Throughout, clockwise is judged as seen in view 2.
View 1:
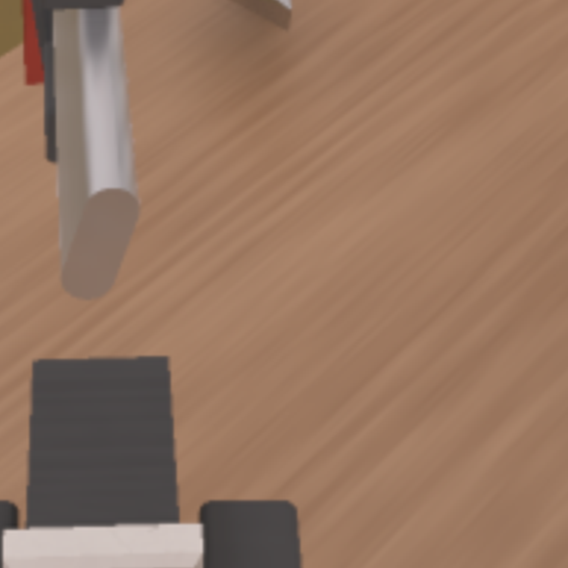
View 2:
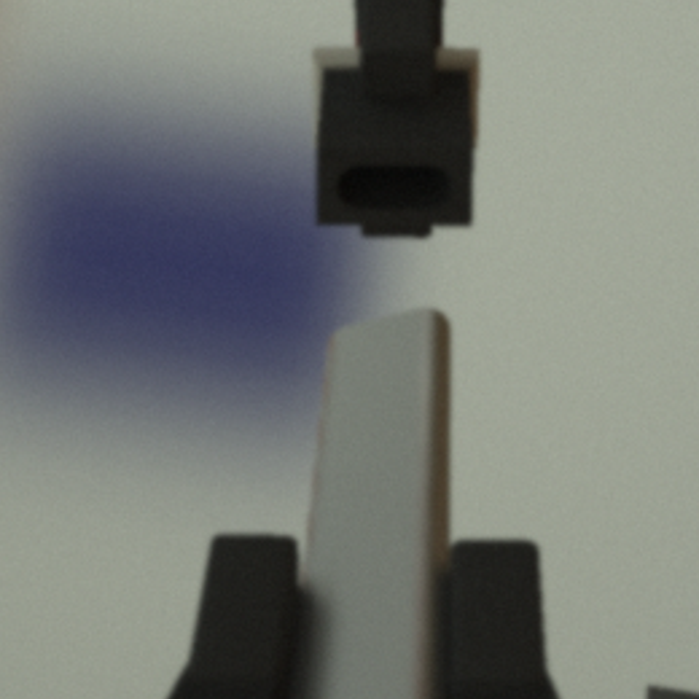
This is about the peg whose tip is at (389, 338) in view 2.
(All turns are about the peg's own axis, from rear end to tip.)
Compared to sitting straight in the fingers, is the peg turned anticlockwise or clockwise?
anticlockwise
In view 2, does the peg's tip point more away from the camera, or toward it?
away
